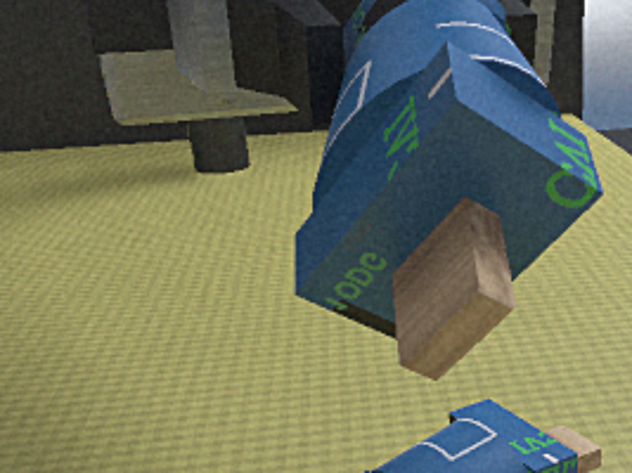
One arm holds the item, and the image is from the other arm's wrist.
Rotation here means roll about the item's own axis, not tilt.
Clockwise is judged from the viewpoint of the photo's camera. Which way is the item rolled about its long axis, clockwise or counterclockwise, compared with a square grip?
Clockwise
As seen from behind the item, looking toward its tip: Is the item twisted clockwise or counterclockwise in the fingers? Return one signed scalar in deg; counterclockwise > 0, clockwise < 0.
30.7
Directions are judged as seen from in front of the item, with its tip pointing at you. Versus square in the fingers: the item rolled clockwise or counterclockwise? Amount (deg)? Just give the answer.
30.7° clockwise
